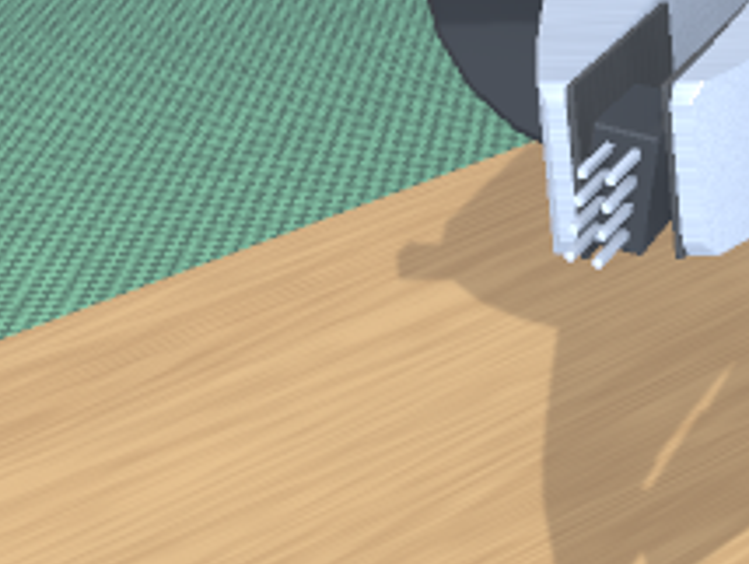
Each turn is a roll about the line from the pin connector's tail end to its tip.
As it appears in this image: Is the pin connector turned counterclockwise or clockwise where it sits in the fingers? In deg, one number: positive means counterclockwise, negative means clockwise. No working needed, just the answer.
-14

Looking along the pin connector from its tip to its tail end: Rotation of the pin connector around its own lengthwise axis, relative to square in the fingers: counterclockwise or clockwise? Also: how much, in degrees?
Clockwise, 14°
